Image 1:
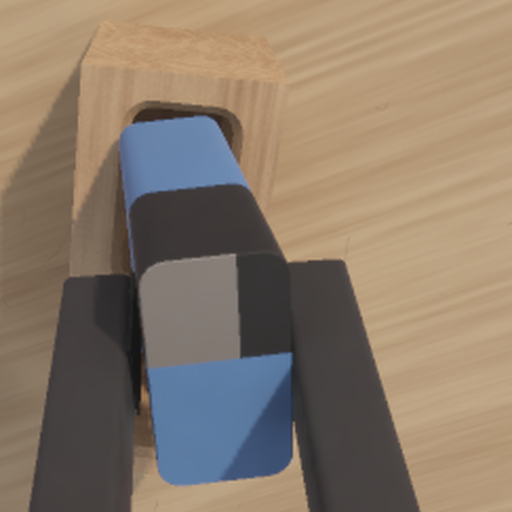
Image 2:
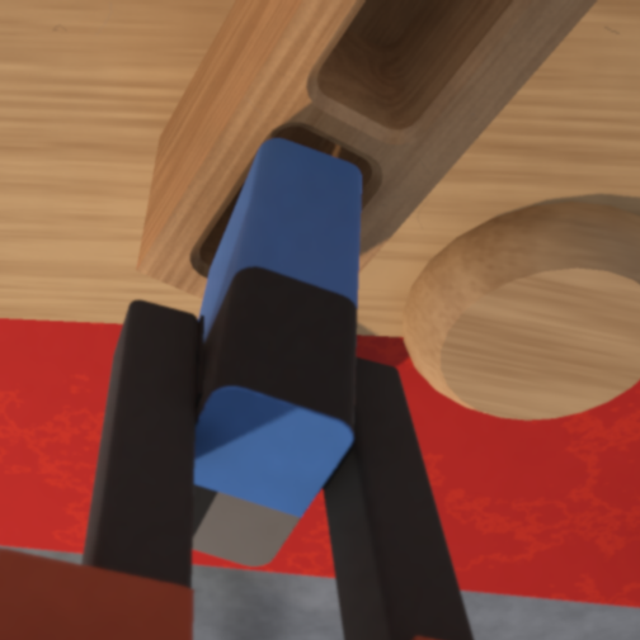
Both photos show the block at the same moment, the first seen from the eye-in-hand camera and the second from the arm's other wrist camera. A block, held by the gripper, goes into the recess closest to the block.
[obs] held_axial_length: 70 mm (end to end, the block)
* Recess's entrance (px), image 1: [174, 202]
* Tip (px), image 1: [175, 208]
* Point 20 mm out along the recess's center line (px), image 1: [174, 236]
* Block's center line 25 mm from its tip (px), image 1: [187, 254]
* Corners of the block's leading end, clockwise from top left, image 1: [116, 124], [219, 113], [227, 283], [134, 293]
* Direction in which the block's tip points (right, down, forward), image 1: [-0.07, -0.46, 0.88]
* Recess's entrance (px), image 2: [281, 220]
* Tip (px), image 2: [281, 229]
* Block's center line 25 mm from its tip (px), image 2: [270, 304]
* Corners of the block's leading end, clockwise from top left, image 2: [265, 131], [368, 168], [294, 312], [204, 282]
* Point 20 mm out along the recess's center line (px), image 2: [281, 282]
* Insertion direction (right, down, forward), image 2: [0.07, -0.72, 0.69]
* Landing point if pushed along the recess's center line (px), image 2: [281, 220]
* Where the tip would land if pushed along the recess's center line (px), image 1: [175, 202]

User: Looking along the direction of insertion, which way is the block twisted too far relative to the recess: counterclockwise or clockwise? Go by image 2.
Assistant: counterclockwise

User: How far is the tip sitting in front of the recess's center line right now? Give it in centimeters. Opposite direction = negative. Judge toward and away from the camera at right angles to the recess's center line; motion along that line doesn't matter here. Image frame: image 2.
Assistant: 0.01

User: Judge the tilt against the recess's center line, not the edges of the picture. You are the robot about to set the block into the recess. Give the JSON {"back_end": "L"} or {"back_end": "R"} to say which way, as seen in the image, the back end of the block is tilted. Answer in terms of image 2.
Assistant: {"back_end": "L"}

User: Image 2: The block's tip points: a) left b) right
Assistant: b

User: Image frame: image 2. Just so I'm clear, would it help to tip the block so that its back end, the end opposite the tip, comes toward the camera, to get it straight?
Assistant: No

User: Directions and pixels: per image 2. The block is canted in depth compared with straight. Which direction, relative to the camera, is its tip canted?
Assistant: Away from the camera
